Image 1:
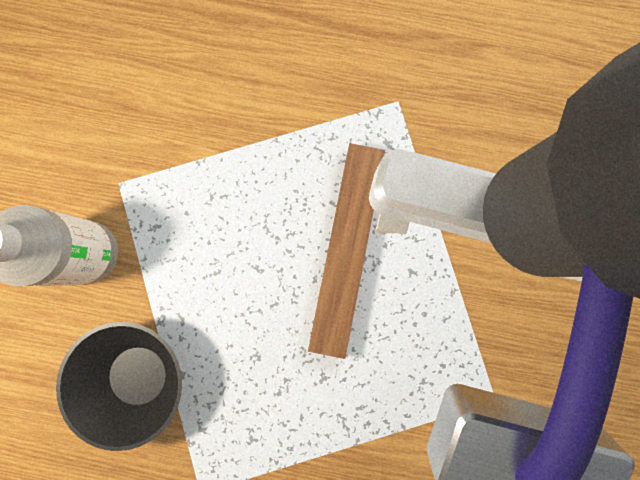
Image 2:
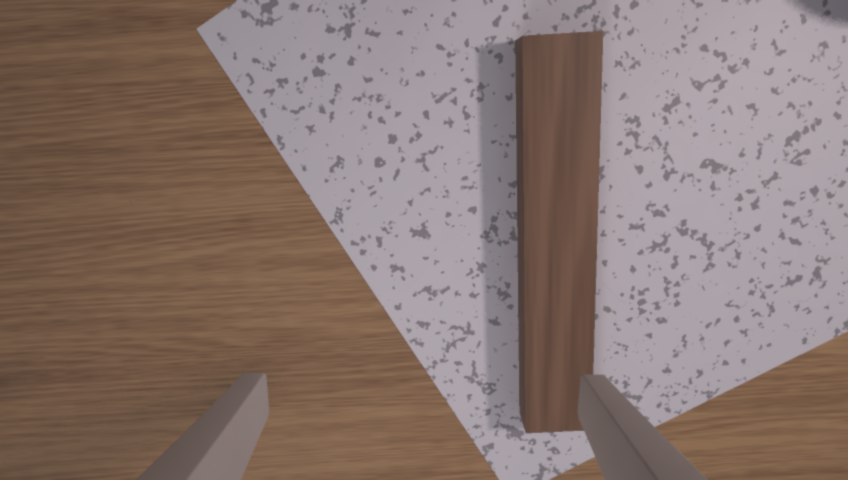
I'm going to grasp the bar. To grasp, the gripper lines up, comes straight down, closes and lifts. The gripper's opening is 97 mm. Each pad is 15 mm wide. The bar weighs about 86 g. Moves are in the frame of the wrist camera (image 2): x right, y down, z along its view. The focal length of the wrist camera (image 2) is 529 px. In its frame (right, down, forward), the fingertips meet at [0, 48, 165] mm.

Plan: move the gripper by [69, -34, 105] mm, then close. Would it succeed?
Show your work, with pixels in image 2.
Open fingertips: [464, 267] and [654, 268]
Their height above the table: 12 mm
Way in: clear.
The fingers overlap it by 7 mm from their tips.
Width at the pads: 36 mm
Once gripped, the pads press on it head-on.
Weight: about 86 g
Center of mass: [555, 247], 10 mm horizontally from the middle of where it's gripped
The pads can hold that.
Answer: Yes.

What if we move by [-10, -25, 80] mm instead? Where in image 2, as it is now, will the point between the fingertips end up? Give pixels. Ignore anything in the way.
[402, 289]

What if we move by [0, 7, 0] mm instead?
[423, 417]

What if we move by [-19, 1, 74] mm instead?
[380, 347]

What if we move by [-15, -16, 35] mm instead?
[383, 325]

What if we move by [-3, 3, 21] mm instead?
[414, 383]

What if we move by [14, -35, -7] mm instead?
[471, 282]

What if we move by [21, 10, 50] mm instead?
[476, 382]

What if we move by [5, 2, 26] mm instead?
[438, 377]
